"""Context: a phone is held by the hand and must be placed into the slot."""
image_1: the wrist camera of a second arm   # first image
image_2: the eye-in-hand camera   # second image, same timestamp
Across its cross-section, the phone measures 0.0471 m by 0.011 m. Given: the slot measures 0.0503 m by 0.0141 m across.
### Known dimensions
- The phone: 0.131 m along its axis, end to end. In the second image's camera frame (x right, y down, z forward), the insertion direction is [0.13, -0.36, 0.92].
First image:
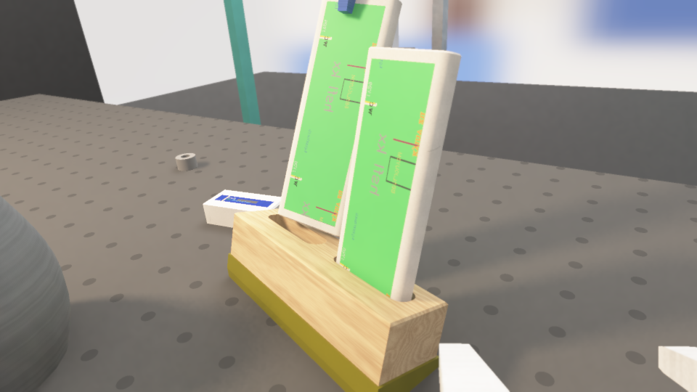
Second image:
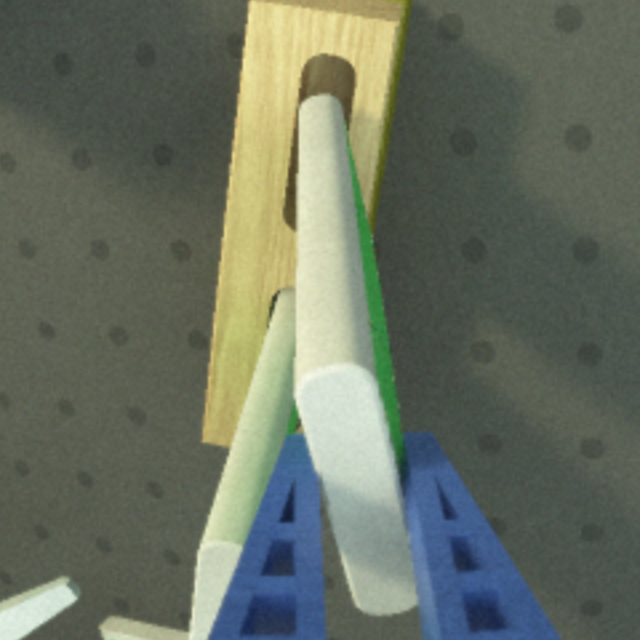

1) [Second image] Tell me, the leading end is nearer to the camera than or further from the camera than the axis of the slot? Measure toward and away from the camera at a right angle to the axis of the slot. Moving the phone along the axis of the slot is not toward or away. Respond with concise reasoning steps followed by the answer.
The second image: leading end at [337, 180], slot at [318, 147]
The first image: leading end at [311, 224], slot at [296, 228]
Let g be the gap along the axis, d the offset away from the second image's camera, and s the offset to the right in the second image
s ≈ 7.0 mm
In the second image it looks 6.6 mm out along the axis: 0.34 g + 0.94 d - 0.04 s = 6.6
In the first image it looks 3.1 mm out along the axis: 0.94 g - 0.31 d + 0.17 s = 3.1
Solving: g = 4.0 mm, d = 5.9 mm
So: further
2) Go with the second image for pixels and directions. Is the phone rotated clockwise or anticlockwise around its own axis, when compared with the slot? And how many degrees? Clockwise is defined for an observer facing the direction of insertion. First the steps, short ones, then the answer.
Across its leading end, its midline runs from [319, 184] to [355, 176]
Matched to the slot, that would run from [318, 178] to [355, 182]
So it's rolled about 21° anticlockwise
So: anticlockwise, 21°
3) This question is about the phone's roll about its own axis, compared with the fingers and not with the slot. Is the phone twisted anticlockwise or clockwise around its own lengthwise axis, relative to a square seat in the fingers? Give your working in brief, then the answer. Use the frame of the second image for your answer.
Across its leading end, its midline runs from [319, 184] to [355, 176]
Square in the fingers, that would run from [318, 180] to [355, 180]
So it's rolled about 14° anticlockwise
So: anticlockwise
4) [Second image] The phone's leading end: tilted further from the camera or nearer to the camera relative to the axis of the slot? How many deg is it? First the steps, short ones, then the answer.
Leading end at [337, 180]
50 mm back along its center line: [344, 263]
If it were straight, that would be at [316, 263]
The difference has a component of 7.0 px nearer to the camera
At about 4.24 px/mm, that's 7.0 / 4.24 = 1.7 mm
Its back end leans asin(1.7 / 50) = 2° that way, so its leading end points further from the camera
So: further, 2°
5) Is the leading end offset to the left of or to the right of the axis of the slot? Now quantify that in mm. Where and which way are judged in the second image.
right, 7.0 mm
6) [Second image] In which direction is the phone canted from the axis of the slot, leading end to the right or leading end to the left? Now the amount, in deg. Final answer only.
left, 7°
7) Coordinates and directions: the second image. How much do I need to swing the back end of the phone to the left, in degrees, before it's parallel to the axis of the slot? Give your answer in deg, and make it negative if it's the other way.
7
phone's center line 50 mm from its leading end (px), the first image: [329, 142]
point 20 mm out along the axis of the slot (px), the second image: [309, 174]
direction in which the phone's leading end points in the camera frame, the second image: [0.01, -0.36, 0.93]
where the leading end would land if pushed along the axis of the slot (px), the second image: [338, 175]
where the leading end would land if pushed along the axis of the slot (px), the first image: [310, 230]
